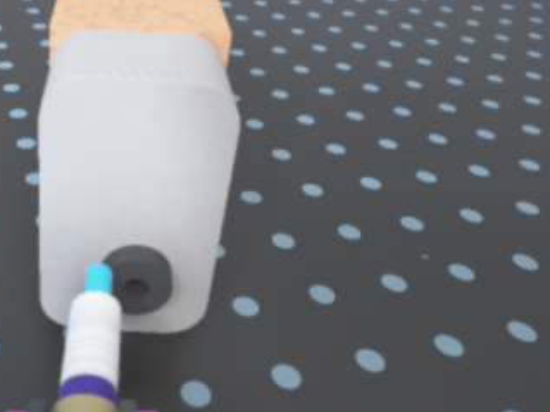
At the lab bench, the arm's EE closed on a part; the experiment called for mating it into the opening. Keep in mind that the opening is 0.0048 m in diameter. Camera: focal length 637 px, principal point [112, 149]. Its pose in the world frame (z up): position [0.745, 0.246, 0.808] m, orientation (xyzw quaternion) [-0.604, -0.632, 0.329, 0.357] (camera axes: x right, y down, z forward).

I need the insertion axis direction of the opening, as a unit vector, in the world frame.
[-1.00, 0.01, 0.00]
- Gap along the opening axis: 0.8 mm
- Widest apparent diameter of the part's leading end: 25 px
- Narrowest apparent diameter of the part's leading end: 19 px
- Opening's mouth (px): [135, 288]
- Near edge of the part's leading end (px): [99, 263]

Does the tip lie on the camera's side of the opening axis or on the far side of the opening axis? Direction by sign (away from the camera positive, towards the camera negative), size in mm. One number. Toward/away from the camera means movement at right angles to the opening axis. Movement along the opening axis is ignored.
-4.4

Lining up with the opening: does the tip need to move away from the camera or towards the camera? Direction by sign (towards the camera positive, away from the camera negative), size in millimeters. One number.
-4.4

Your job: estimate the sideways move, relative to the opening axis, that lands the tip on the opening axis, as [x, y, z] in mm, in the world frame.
[0.0, 6.7, -4.1]
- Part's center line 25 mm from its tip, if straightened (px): [92, 395]
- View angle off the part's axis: 43°

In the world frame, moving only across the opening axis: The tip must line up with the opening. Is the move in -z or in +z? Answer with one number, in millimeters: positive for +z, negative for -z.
-4.1

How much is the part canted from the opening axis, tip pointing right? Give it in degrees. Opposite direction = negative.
1
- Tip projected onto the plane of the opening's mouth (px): [99, 269]
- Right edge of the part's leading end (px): [112, 273]

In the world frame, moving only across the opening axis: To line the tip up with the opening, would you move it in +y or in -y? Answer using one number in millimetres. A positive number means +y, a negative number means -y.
6.7
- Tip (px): [99, 272]
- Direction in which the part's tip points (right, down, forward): [0.05, -0.53, 0.85]
